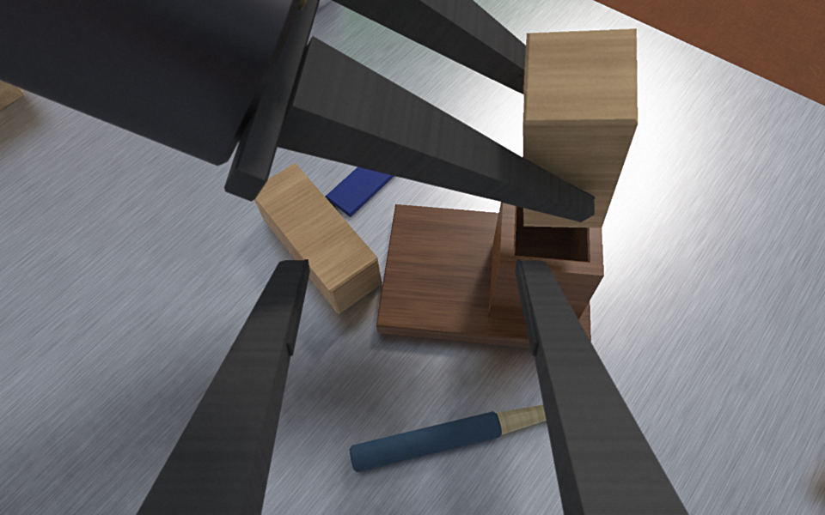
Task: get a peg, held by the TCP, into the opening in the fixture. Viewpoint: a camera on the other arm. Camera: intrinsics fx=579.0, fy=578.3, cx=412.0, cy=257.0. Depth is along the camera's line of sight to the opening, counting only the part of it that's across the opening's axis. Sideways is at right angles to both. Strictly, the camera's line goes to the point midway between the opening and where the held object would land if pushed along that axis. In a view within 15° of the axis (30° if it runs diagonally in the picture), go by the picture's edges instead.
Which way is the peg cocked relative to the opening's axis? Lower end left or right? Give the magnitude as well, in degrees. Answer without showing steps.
right, 4°
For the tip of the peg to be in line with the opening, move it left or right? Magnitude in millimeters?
right, 0.1 mm
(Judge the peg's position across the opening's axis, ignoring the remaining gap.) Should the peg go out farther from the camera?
Yes
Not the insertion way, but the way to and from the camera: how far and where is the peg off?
0.9 mm too close to the camera
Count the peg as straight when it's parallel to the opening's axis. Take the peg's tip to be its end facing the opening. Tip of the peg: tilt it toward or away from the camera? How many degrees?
Toward, 13°
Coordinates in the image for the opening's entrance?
(551, 227)
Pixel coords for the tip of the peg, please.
(563, 193)
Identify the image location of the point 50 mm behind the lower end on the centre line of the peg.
(575, 110)
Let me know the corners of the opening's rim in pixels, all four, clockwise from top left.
(517, 195), (586, 200), (588, 261), (515, 254)
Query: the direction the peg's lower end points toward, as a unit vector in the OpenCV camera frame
[0.19, 0.30, 0.94]
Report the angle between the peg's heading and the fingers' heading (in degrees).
51°
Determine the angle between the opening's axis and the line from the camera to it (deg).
33°
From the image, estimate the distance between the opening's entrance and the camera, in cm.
21.5 cm
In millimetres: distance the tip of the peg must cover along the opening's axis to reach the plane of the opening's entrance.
22.6 mm
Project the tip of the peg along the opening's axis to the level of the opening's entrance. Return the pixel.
(550, 228)
